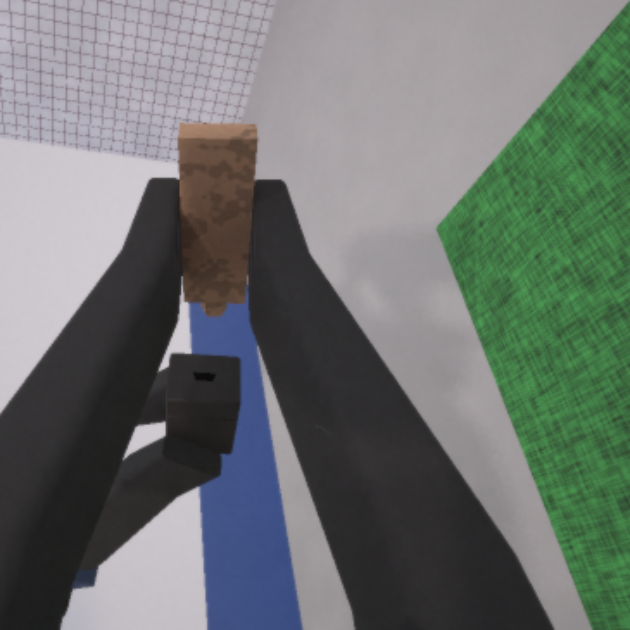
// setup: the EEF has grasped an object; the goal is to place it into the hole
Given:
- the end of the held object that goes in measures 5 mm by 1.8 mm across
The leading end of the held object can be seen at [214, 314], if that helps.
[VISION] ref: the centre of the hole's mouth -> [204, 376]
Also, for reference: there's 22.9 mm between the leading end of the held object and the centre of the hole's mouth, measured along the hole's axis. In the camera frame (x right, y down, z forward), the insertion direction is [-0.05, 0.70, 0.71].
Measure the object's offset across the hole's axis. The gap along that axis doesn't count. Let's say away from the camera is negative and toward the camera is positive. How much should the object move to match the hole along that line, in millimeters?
-1 mm
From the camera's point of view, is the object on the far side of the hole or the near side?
The near side
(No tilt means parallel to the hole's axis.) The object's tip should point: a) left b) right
a
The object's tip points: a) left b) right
b
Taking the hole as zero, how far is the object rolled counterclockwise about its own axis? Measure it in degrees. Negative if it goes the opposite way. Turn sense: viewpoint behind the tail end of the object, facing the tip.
+0.5
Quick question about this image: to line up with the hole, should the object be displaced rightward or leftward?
It should be displaced leftward.
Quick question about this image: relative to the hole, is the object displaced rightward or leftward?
It's displaced rightward.
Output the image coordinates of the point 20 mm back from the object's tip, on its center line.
[215, 232]
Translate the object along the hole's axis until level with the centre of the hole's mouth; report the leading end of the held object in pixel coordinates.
[207, 381]
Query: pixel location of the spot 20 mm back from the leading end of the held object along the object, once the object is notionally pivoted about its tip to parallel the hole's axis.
[221, 234]
